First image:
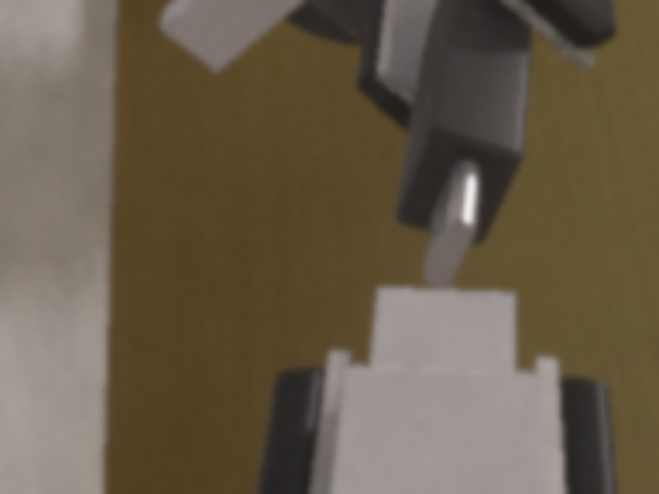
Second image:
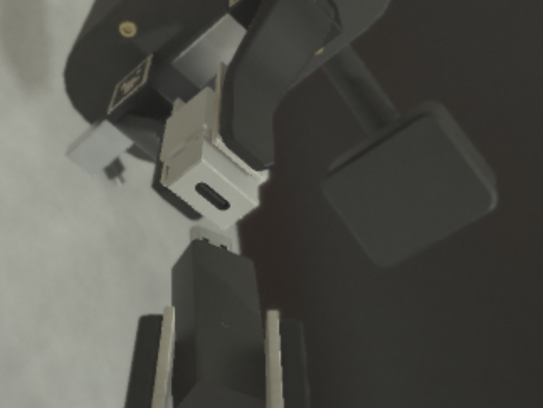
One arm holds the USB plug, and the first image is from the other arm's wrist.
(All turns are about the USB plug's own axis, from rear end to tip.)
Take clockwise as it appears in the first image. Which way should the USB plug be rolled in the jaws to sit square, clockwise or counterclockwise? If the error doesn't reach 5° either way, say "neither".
clockwise
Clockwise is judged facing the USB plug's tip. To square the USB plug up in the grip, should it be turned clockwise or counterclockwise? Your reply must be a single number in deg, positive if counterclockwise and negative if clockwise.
-29
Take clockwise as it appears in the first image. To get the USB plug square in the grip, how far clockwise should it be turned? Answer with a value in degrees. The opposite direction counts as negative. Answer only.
+29
